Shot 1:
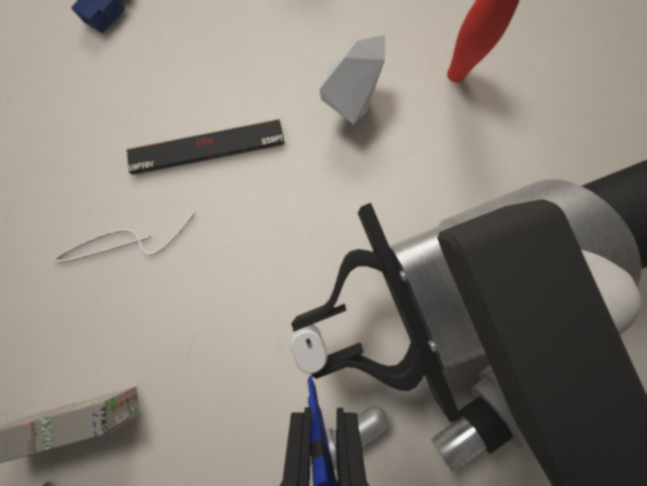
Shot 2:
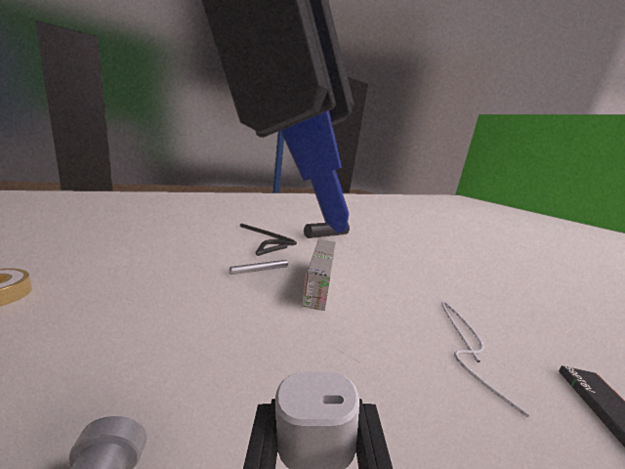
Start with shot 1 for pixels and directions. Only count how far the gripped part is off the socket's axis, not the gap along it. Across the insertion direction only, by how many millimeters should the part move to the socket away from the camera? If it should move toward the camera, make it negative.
+1 mm

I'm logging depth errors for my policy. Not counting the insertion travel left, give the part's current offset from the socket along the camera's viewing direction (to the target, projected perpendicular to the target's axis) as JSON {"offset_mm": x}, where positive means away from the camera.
{"offset_mm": -1}

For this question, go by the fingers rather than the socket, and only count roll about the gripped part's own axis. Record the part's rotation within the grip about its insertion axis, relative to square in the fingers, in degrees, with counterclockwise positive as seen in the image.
+21°

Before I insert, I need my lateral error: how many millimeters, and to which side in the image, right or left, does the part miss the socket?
1 mm, right

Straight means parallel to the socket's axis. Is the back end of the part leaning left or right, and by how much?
Right, 7°

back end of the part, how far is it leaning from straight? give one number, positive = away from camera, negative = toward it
+18°
